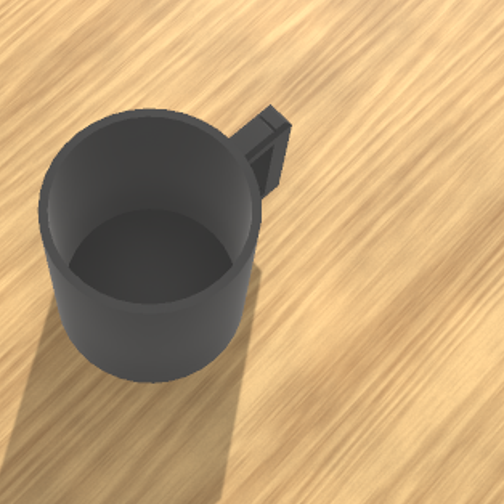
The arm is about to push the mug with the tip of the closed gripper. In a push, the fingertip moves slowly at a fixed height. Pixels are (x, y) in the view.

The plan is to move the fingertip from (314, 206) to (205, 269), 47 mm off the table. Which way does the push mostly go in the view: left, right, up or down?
left

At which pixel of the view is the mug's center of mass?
(161, 249)

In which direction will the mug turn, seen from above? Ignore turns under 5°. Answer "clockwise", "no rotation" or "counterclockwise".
clockwise
